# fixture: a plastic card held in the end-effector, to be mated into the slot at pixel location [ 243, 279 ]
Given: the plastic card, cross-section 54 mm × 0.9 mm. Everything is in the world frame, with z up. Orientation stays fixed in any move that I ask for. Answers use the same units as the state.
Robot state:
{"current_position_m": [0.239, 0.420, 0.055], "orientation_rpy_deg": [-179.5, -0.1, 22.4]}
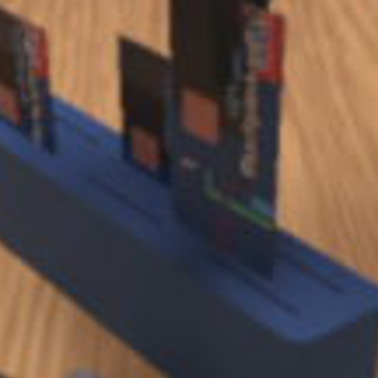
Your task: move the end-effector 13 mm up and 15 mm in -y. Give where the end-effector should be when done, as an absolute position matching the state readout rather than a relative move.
[0.239, 0.405, 0.068]
